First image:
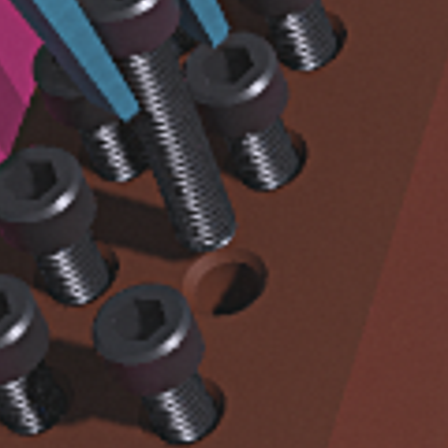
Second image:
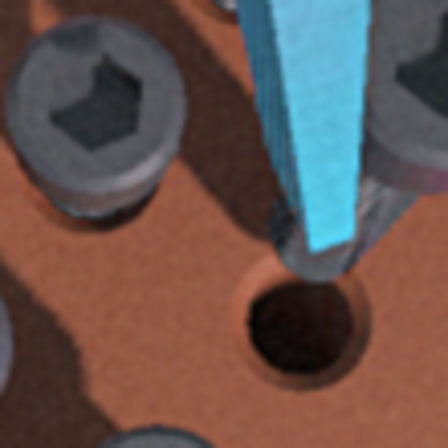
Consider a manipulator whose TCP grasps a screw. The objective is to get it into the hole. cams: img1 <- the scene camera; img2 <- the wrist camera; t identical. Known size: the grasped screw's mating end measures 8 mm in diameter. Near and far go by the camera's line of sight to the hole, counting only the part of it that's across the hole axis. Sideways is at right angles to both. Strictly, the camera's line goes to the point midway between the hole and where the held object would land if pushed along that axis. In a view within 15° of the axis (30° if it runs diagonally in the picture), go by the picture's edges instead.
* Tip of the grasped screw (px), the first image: (207, 230)
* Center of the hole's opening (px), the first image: (225, 282)
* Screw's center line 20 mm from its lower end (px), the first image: (172, 136)
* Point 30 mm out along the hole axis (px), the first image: (165, 147)
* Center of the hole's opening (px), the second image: (301, 320)
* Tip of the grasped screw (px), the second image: (317, 231)
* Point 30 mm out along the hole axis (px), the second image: (347, 256)
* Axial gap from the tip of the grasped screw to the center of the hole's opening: 0.4 cm
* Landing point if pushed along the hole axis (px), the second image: (312, 239)
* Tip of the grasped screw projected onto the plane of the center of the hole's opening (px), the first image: (214, 246)
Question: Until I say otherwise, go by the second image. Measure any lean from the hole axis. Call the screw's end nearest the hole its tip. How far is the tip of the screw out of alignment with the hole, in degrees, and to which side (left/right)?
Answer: 2 degrees, left
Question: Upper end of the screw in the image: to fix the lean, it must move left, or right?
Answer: left
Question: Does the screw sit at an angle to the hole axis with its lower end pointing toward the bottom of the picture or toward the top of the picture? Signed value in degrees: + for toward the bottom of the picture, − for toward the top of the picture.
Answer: +1
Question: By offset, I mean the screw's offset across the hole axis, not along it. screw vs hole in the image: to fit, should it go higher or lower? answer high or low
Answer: low
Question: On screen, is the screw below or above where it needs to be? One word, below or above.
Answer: above
